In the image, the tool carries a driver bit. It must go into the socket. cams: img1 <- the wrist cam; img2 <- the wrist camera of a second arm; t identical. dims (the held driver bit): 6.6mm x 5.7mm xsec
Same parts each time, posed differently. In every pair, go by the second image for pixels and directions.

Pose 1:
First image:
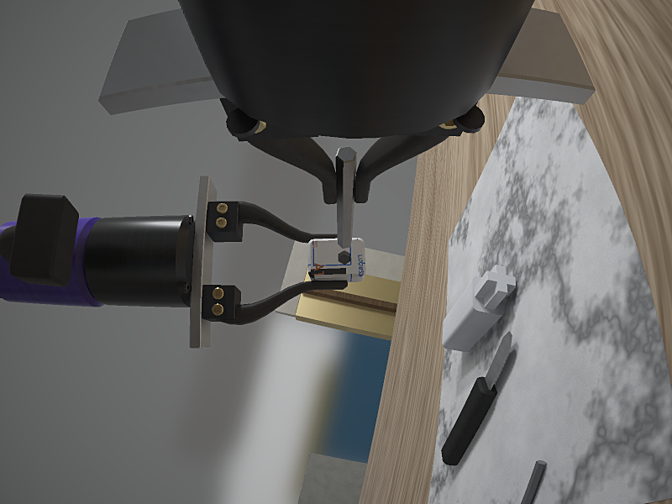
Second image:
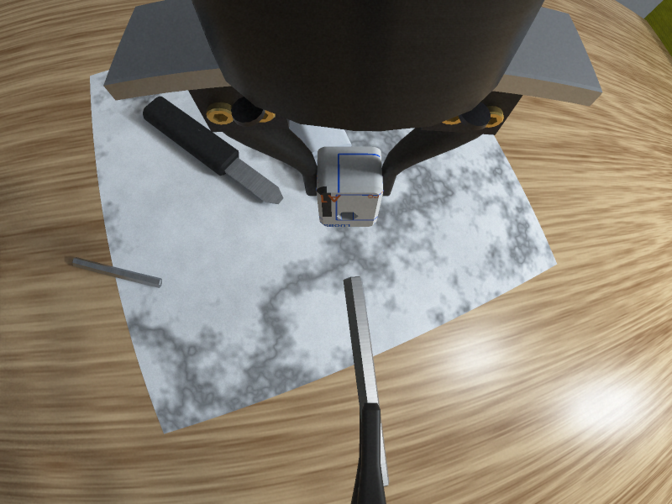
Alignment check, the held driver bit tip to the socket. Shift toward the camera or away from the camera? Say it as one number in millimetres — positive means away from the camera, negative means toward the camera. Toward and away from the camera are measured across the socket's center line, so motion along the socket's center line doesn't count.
0.0
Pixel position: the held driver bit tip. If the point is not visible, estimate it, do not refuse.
[352, 278]
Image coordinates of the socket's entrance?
[347, 216]
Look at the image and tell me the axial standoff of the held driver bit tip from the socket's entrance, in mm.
22.1 mm

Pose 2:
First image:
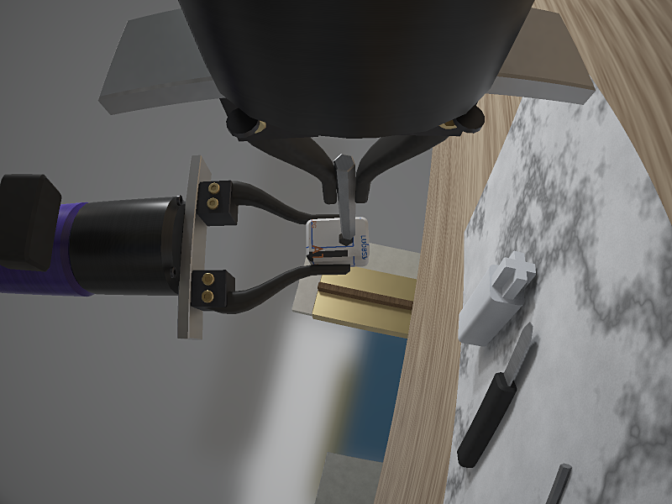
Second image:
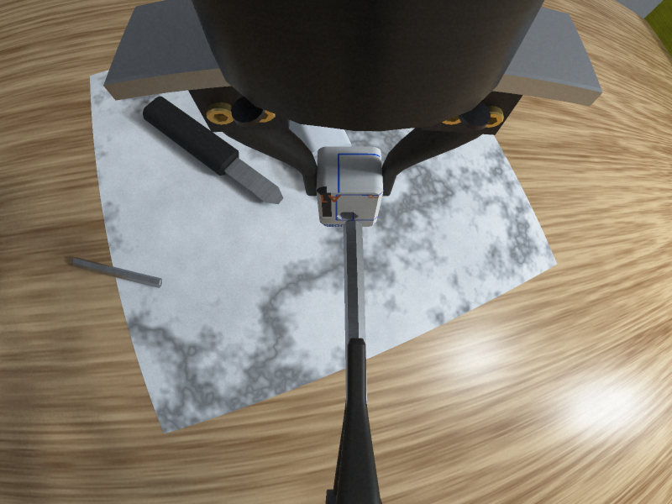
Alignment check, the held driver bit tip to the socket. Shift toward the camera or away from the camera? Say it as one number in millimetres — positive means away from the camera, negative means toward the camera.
-1.2
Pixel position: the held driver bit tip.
[352, 223]
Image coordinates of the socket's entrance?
[347, 216]
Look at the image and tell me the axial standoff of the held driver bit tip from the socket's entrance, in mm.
2.0 mm

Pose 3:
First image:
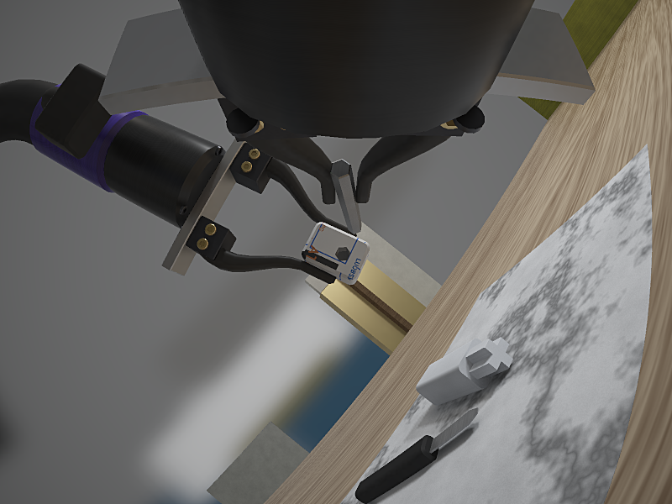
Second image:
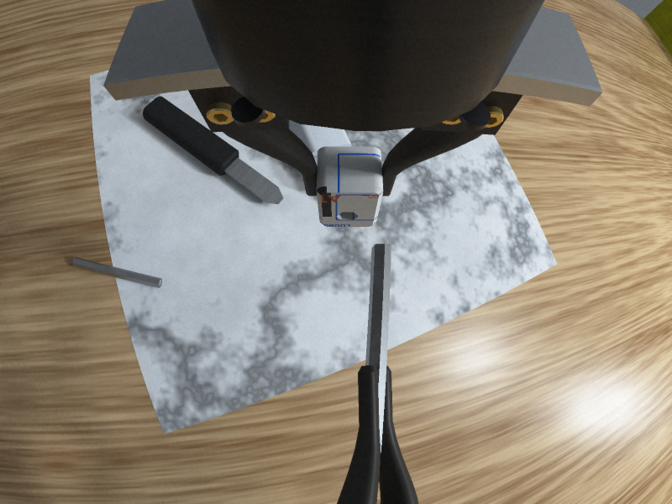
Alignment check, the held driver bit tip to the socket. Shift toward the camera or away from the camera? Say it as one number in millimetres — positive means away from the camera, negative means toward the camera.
-1.8
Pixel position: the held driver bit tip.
[381, 246]
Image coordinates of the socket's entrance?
[347, 216]
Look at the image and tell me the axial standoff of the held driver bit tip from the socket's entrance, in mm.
10.6 mm
